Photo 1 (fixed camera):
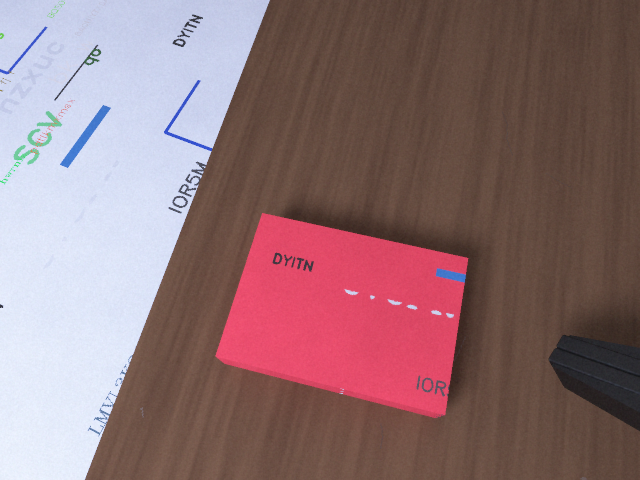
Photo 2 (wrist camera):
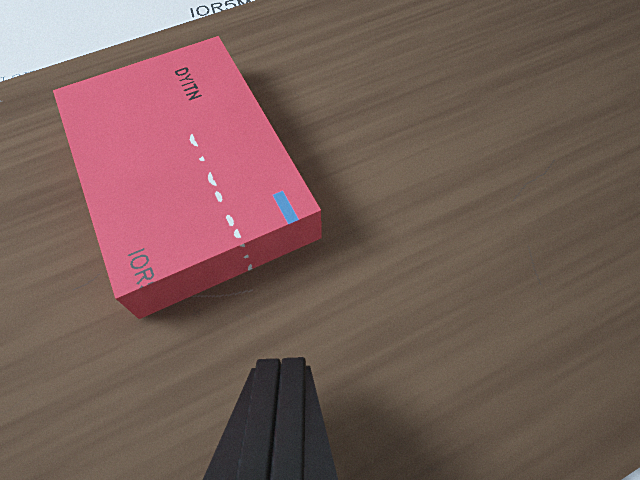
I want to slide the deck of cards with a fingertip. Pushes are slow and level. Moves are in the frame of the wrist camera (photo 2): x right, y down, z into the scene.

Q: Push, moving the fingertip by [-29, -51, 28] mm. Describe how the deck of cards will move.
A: It slides along with almost no turn.

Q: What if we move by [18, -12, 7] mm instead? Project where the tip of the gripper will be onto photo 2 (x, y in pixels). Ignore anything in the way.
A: [352, 336]

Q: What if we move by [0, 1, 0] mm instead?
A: [283, 392]

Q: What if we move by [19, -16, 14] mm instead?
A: [354, 316]

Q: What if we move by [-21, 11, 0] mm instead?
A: [201, 432]

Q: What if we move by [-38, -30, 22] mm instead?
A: [164, 265]
